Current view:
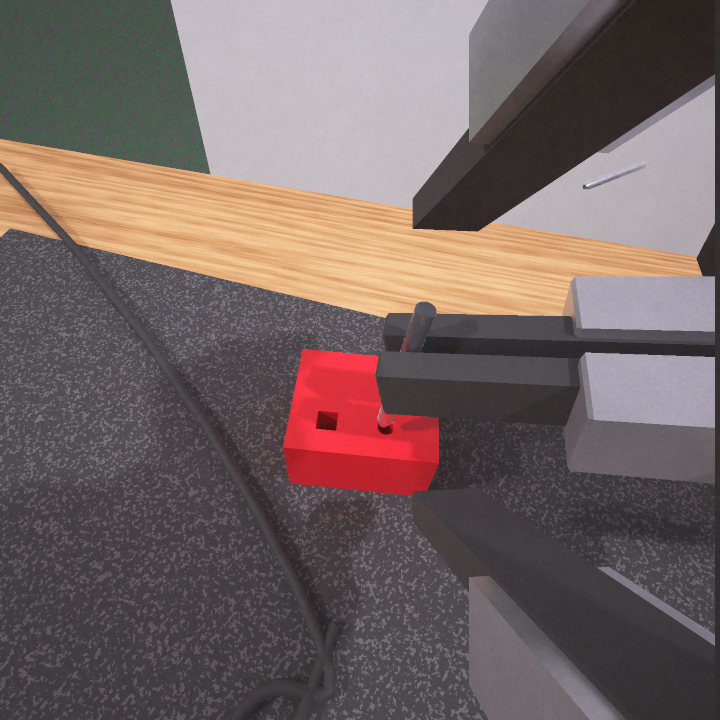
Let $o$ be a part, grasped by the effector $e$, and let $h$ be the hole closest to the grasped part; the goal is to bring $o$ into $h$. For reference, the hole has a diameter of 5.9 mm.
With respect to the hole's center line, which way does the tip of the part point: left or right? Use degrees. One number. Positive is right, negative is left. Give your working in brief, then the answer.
Tip at (383, 423)
50 mm back along its center line: (417, 330)
If it were straight, that would be at (399, 329)
The difference has a component of 18.0 px right
At about 3.89 px/mm, that's 18.0 / 3.89 = 4.6 mm
Its top leans asin(4.6 / 50) = 5° that way, so its tip points left
Answer: -5

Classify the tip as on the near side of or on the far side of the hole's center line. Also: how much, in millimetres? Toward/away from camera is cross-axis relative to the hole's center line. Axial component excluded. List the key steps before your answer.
Tip at (383, 423), hole at (386, 426)
Gap along the axis ≈ 6.4 mm
Pushed straight in, it lands at (381, 432)
Its miss has a component of 6.3 px to the near side
Scale that way ≈ 2.5 px/mm
Offset = 6.3 / 2.5 = 2.5 mm
Answer: Near side, 2.5 mm

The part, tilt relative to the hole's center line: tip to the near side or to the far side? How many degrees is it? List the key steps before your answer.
Tip at (383, 423)
50 mm back along its center line: (417, 330)
If it were straight, that would be at (399, 329)
The difference has a component of 2.7 px to the far side
At about 2.95 px/mm, that's 2.7 / 2.95 = 0.9 mm
Its top leans asin(0.9 / 50) = 1° that way, so its tip points to the near side
Answer: Near side, 1°

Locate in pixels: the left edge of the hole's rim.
(378, 425)

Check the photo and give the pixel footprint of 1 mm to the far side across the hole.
2.5

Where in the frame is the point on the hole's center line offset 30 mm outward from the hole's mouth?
(395, 379)
